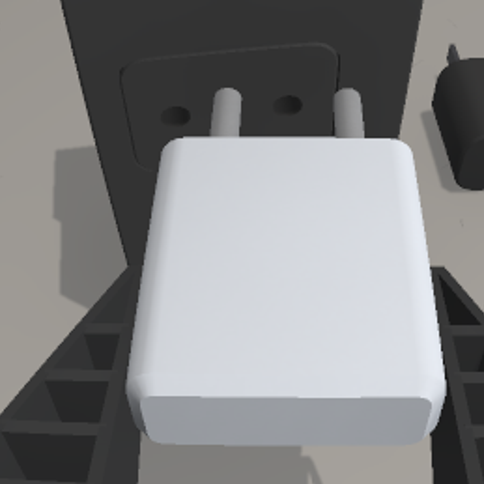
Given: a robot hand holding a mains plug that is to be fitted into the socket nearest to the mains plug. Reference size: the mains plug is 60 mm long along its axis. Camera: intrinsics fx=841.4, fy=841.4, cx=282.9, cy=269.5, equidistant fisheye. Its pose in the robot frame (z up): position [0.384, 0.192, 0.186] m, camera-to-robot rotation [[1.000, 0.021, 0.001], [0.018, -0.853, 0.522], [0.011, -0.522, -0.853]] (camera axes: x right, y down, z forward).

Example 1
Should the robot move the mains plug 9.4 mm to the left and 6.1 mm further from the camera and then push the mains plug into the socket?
No. Swing the mains plug's back end 7.0° to the right and 10.7° further from the camera, pivoting on its leading end. Then make that move, and slide it straight in.
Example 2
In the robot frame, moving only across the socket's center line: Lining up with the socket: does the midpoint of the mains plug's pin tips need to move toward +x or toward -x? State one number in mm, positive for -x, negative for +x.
8.7
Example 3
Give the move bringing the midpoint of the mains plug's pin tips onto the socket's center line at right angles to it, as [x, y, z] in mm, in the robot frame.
[-8.7, -1.3, -7.0]
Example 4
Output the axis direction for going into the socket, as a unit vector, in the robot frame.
[-0.15, 0.99, 0.00]
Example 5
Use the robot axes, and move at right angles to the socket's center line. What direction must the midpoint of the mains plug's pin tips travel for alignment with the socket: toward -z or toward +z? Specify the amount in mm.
-z, 7.0 mm
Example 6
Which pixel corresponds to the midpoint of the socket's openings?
[231, 111]
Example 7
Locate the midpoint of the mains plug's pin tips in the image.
[287, 96]
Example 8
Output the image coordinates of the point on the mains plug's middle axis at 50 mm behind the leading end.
[286, 353]
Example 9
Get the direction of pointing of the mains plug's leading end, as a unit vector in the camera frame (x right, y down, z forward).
[0.01, -0.75, 0.66]
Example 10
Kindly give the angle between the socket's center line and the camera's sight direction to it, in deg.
47.7°
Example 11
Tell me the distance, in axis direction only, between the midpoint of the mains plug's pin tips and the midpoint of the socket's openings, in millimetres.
4.3 mm
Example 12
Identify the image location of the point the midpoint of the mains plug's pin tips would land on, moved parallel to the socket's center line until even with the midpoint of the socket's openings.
[283, 77]
